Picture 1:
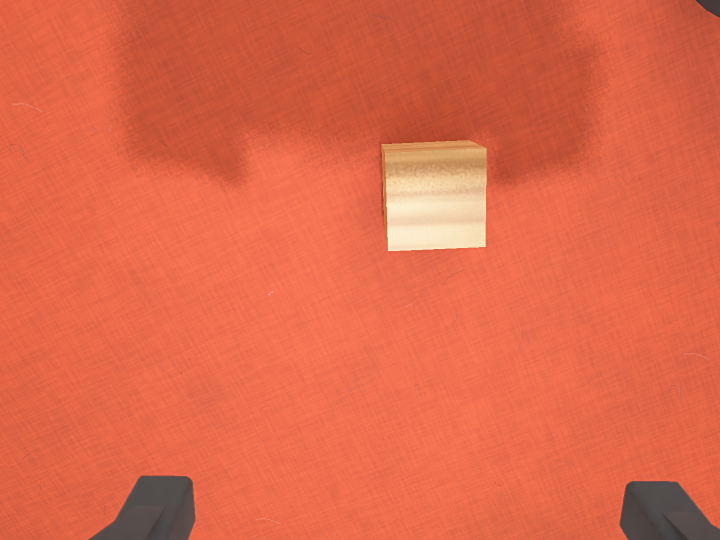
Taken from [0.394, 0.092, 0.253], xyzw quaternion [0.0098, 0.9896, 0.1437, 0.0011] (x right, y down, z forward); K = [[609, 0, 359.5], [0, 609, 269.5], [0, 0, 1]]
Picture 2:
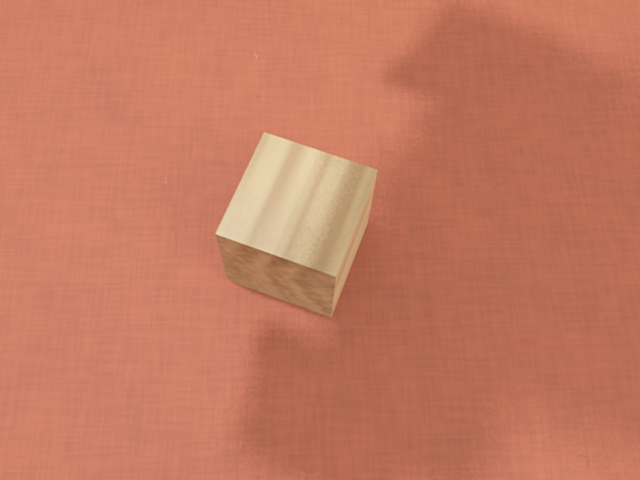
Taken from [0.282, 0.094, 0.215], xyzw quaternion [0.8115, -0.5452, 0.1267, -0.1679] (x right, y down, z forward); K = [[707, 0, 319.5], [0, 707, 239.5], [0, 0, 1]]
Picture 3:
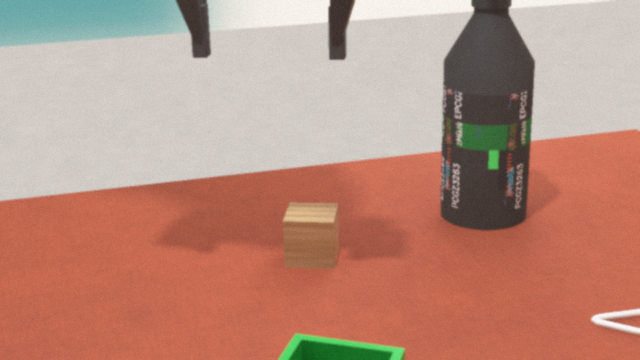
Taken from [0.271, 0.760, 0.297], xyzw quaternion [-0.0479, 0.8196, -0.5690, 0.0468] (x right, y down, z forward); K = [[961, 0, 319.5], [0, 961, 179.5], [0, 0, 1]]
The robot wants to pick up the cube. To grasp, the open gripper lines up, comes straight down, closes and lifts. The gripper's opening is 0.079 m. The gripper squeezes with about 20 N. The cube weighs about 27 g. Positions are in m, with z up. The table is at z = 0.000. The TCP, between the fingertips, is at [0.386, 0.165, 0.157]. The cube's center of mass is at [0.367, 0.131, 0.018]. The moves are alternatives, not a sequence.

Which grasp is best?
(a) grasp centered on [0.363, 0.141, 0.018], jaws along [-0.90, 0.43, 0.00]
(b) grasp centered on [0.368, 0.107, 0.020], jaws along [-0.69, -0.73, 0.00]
(a)

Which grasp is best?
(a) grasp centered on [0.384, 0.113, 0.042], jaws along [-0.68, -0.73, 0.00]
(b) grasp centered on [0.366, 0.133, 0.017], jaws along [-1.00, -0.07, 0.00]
(b)

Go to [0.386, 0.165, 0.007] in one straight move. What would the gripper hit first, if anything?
Nothing

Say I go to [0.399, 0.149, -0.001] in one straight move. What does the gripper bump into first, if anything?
The cube

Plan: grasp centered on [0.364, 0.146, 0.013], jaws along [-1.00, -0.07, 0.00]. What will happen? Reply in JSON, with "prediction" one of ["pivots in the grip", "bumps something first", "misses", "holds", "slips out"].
{"prediction": "holds"}

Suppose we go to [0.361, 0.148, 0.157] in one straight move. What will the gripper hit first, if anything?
Nothing

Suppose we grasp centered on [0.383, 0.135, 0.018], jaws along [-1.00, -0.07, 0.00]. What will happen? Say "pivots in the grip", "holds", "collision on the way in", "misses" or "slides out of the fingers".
holds

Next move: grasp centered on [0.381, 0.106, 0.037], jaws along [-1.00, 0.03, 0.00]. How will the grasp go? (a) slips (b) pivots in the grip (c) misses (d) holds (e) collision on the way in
c

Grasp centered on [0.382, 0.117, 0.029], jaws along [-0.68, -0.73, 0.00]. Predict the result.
It slips out as the fingers close.

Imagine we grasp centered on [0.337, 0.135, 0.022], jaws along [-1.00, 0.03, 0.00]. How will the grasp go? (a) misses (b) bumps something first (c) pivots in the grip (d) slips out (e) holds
b

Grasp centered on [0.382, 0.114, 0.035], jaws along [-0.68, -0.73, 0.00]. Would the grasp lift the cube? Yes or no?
No
